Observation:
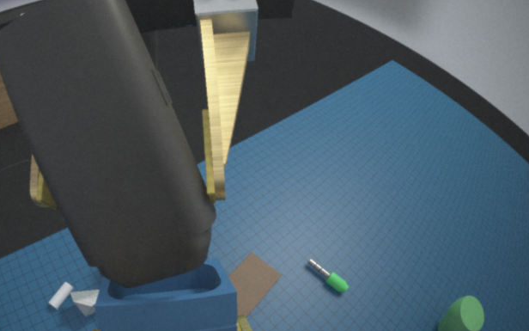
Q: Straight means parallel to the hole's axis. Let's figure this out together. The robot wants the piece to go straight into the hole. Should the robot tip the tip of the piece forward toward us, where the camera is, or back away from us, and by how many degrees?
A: Forward toward us, 3 degrees.
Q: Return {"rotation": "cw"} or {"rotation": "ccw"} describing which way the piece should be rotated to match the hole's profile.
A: {"rotation": "ccw"}
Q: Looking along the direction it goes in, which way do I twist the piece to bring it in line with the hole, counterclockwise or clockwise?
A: Twist it 12° counterclockwise.
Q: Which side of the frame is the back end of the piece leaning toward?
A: Left
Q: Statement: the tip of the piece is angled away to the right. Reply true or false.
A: true
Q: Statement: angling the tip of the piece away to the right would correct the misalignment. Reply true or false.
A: false
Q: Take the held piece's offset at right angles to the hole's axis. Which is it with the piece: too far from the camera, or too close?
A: Too close to the camera, 4 mm.
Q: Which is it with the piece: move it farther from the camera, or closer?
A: Move it farther from the camera, 4 mm.
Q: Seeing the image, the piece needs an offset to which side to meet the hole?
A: The left
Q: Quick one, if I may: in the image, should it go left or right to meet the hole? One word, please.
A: left
